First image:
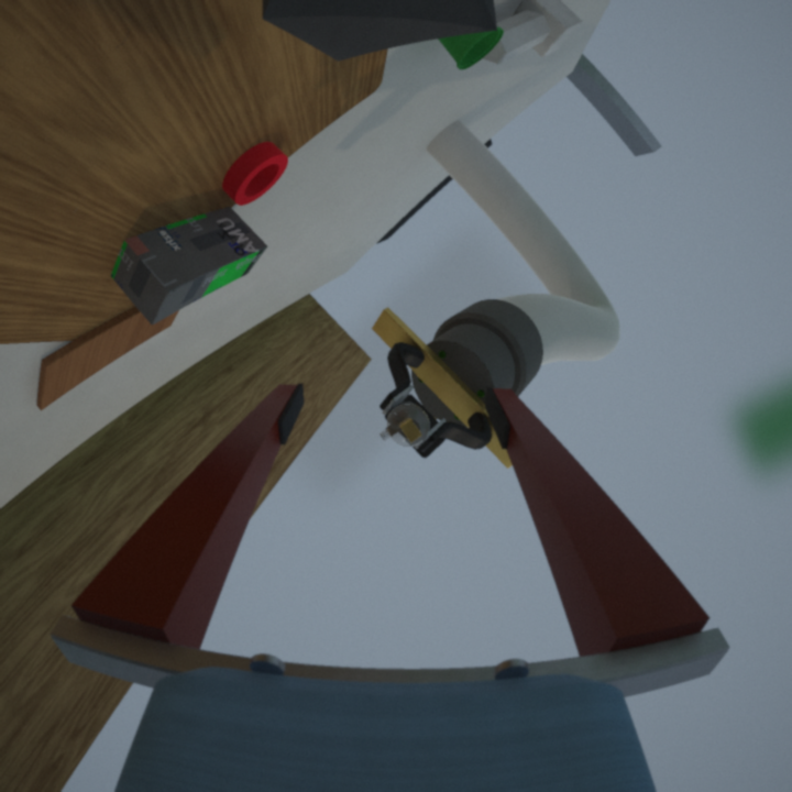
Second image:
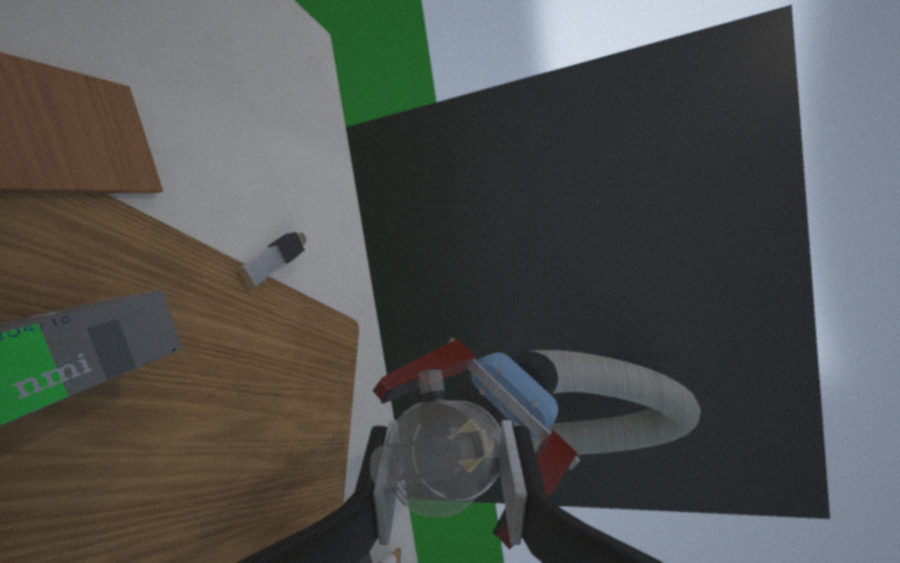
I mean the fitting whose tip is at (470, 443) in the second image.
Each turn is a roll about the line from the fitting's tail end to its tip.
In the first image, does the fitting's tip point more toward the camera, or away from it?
Toward
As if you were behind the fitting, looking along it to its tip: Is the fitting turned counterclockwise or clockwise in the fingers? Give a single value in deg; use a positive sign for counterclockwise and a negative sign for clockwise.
8.2
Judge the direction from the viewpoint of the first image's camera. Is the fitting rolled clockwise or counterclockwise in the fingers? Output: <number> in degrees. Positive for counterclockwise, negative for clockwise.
-8.2
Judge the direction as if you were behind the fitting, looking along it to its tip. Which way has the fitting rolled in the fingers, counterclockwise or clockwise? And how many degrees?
Counterclockwise, 8.2 degrees
